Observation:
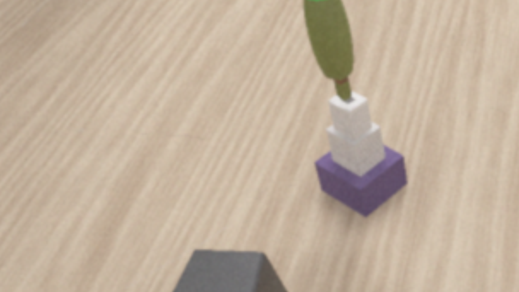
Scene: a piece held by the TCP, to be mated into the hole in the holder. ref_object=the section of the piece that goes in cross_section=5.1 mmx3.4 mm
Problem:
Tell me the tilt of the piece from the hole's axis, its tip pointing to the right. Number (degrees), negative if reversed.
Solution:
1
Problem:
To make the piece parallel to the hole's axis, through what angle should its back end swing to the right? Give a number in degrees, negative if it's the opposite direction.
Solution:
1
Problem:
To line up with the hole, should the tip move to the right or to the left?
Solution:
right
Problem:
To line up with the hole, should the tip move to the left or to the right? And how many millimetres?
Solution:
1 mm right
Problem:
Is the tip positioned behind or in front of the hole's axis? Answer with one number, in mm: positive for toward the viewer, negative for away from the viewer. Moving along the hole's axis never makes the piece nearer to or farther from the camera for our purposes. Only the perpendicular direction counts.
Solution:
3
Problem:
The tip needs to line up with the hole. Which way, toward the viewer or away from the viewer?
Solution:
away
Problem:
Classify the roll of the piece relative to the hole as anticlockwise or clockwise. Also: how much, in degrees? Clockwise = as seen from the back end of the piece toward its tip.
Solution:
Unclear from this view: somewhere between 8 deg clockwise and 37 deg anticlockwise. A closer look or another angle would help.
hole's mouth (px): (347, 99)
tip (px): (344, 98)
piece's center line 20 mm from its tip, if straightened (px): (334, 49)
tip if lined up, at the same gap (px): (346, 91)
